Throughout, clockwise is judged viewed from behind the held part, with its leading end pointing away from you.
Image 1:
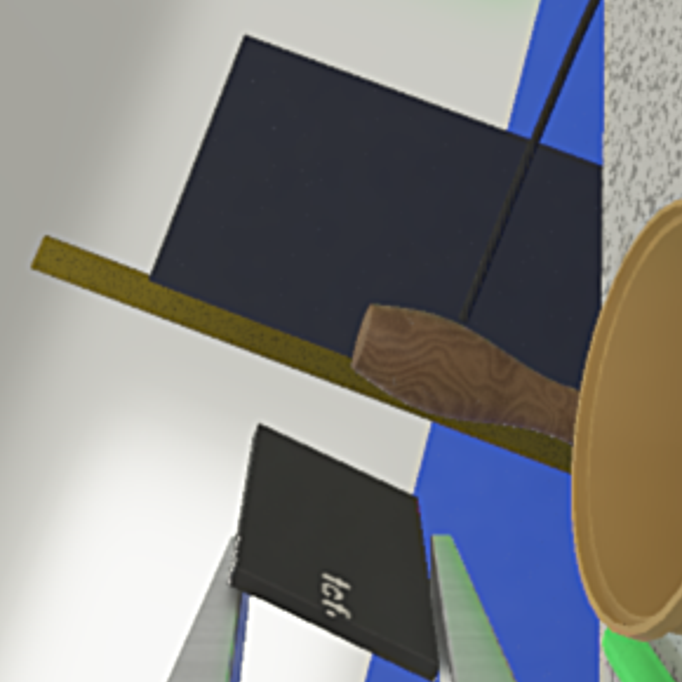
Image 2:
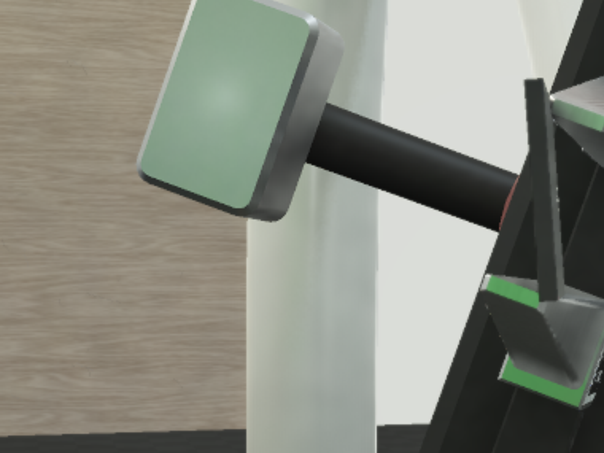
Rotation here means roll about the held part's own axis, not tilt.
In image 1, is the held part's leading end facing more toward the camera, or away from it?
away
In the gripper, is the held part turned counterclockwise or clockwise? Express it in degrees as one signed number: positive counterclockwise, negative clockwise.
-24.0
